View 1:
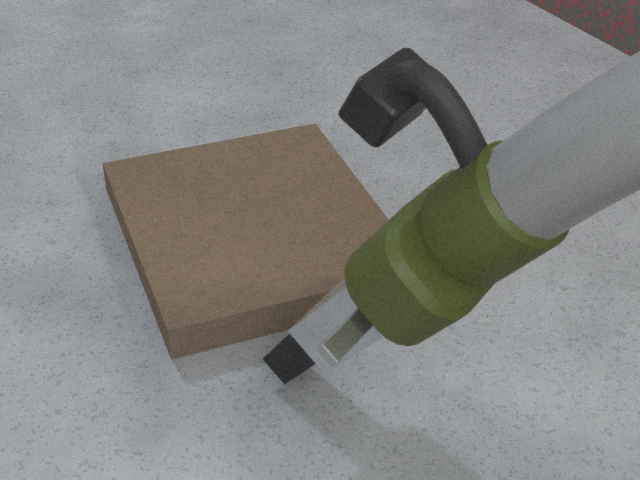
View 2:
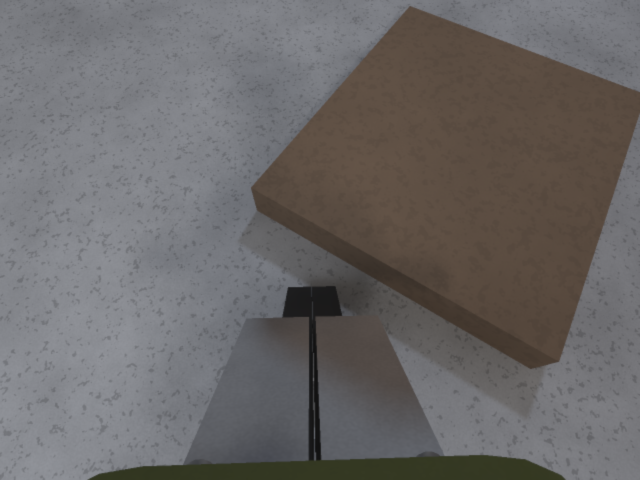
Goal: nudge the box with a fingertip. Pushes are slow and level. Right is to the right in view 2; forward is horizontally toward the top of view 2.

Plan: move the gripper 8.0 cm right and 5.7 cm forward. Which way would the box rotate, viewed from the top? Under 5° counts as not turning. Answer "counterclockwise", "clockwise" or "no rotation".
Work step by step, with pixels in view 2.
The push goes from [312, 304] to [457, 205].
In view 2, it goes mostly right.
The center of mass is at [457, 150]. Projected to the push's height, it's at [455, 154].
The push's line passes below the center of mass.
Pushing right, below the center of mass, turns it counterclockwise.
Answer: counterclockwise
